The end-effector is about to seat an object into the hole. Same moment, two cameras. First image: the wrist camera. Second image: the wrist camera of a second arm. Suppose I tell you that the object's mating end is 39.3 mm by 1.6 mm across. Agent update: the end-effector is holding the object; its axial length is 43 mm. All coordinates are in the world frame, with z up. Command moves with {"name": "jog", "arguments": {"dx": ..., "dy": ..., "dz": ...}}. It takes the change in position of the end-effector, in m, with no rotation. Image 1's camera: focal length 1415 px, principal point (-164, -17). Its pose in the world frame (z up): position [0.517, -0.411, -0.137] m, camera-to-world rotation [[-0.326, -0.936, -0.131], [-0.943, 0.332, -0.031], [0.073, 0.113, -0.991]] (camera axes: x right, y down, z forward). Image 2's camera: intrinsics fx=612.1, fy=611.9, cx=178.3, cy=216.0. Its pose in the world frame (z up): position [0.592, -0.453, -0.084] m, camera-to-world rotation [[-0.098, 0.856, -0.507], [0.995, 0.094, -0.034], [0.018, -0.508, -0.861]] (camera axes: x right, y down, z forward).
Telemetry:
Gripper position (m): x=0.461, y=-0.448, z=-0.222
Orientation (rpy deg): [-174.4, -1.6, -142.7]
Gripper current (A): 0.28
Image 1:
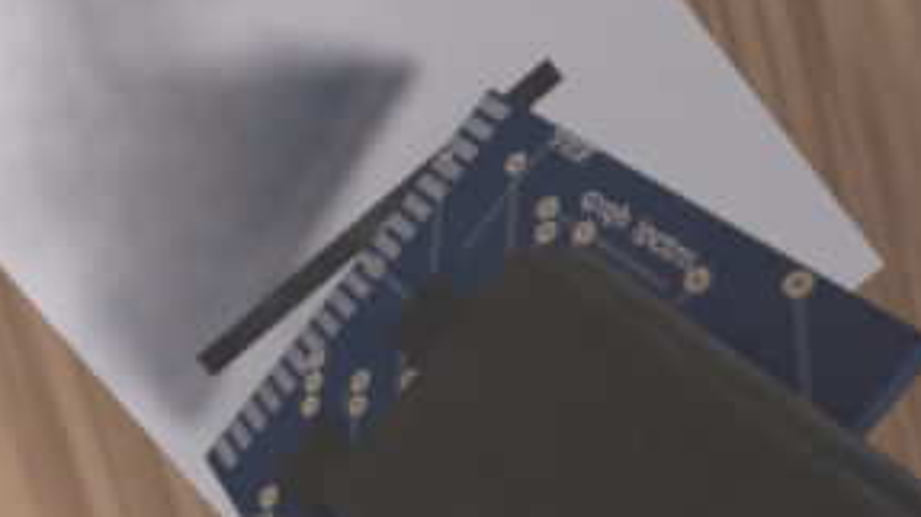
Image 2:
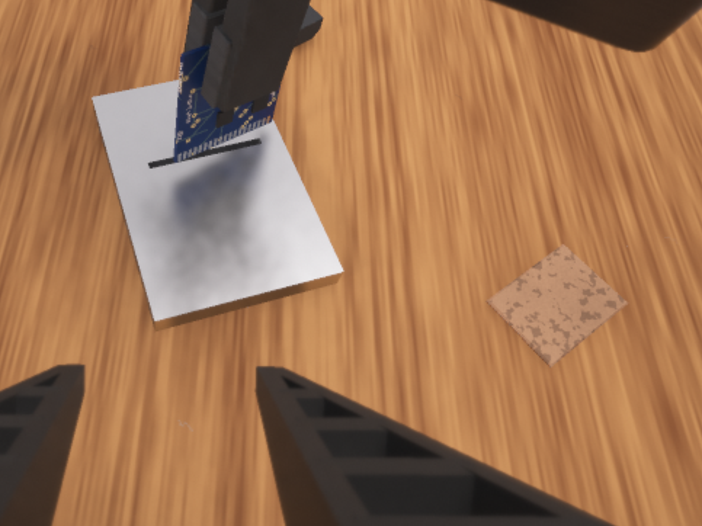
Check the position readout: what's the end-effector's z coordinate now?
-0.222
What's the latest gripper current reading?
0.28 A
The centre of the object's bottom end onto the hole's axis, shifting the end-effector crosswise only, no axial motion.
{"name": "jog", "arguments": {"dx": 0.002, "dy": -0.006, "dz": 0.000}}
